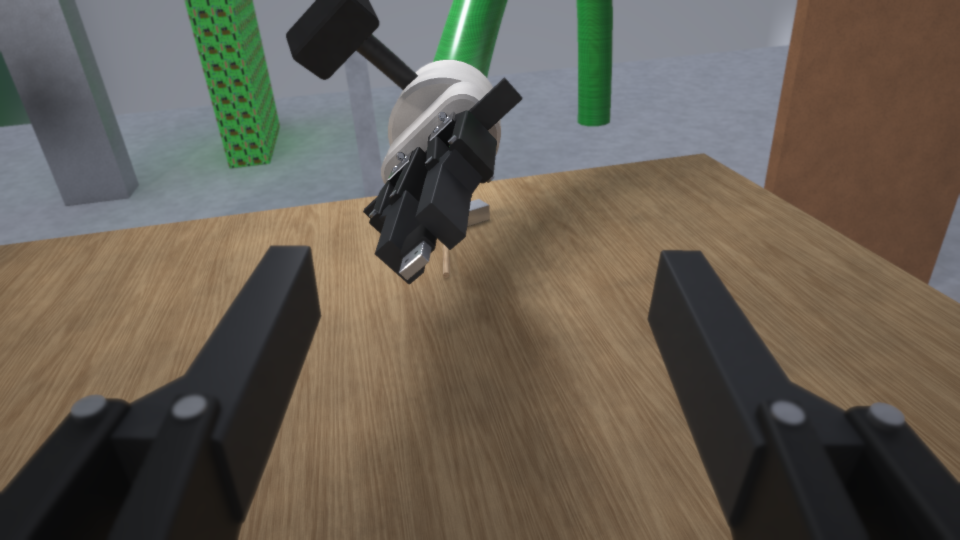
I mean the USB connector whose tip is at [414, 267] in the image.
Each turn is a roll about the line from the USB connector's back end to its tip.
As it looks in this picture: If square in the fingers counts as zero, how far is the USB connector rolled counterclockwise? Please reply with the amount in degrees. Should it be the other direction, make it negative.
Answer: -0.7
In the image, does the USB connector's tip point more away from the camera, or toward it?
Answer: Toward
